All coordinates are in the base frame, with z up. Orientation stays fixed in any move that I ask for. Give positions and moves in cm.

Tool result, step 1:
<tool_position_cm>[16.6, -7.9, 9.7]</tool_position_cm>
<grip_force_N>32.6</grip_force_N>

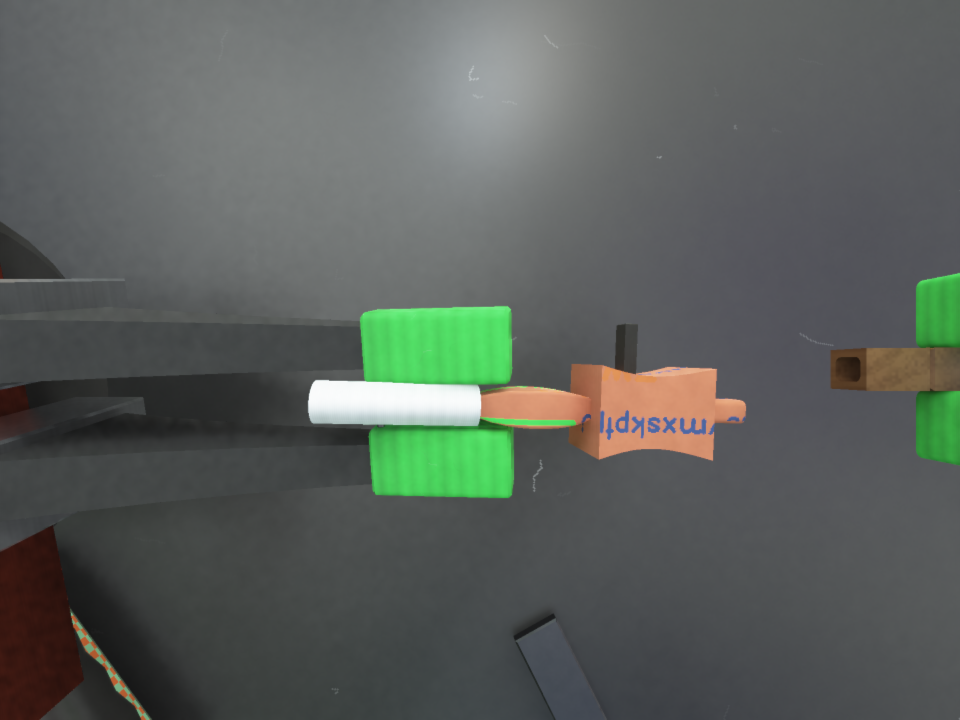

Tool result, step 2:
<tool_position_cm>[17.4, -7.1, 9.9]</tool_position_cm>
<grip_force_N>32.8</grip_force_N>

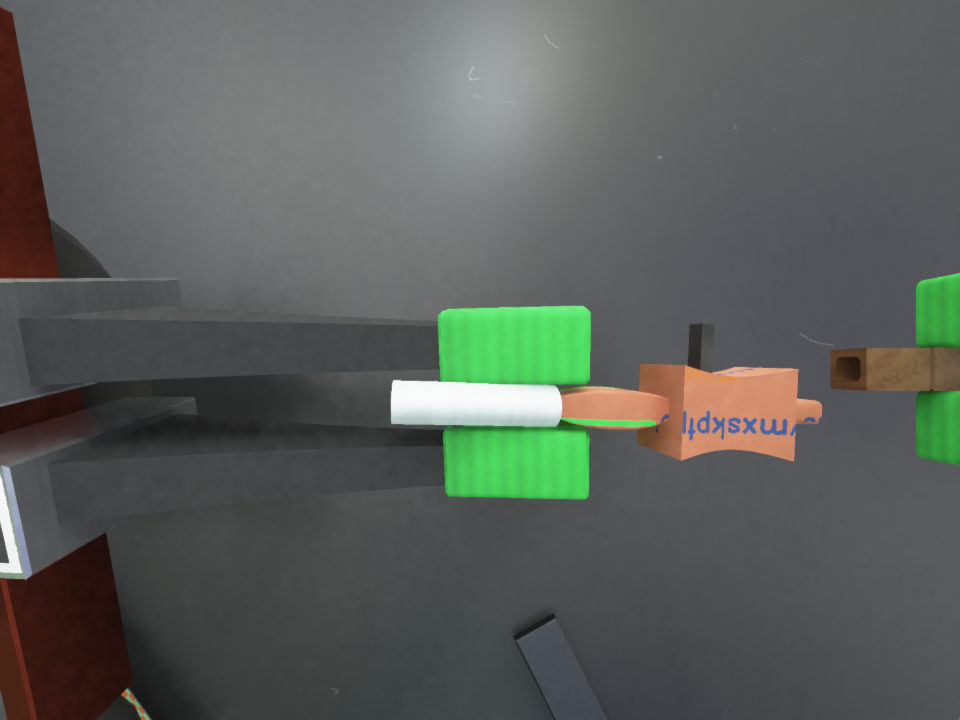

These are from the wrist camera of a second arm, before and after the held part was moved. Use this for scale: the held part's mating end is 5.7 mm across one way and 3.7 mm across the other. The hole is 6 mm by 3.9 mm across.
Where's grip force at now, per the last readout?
32.8 N
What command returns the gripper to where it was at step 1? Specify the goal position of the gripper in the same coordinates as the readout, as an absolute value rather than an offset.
[16.6, -7.9, 9.7]
